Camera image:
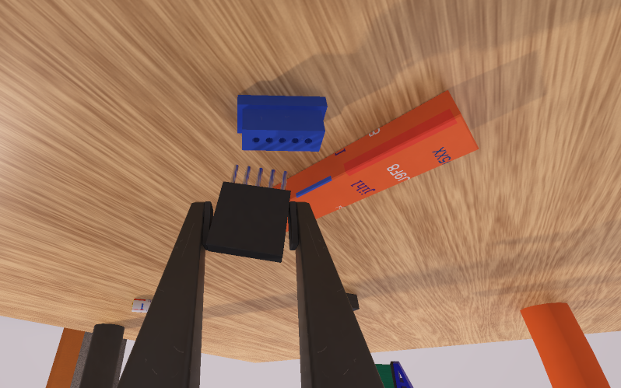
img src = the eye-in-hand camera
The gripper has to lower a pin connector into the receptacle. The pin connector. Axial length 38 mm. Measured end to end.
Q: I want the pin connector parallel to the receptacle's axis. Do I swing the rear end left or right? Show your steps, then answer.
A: Leading end at (260, 169)
30 mm back along its center line: (248, 232)
If it were straight, that would be at (262, 233)
The difference has a component of 14.6 px left
At about 2.78 px/mm, that's 14.6 / 2.78 = 5.3 mm
Its rear end leans asin(5.3 / 30) = 10° that way, so its leading end points right
=> Right

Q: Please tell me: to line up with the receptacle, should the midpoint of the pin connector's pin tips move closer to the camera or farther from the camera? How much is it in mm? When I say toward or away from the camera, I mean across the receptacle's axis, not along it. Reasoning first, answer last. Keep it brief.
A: Leading end at (260, 169), receptacle at (282, 141)
Gap along the axis ≈ 5.2 mm
Pushed straight in, it lands at (260, 159)
Its miss has a component of 17.2 px farther from the camera
Scale that way ≈ 1.71 px/mm
Offset = 17.2 / 1.71 = 10.1 mm
=> 10.1 mm closer
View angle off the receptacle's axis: 45°
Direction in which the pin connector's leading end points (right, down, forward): [0.17, -0.83, 0.54]
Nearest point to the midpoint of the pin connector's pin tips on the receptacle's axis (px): (283, 150)
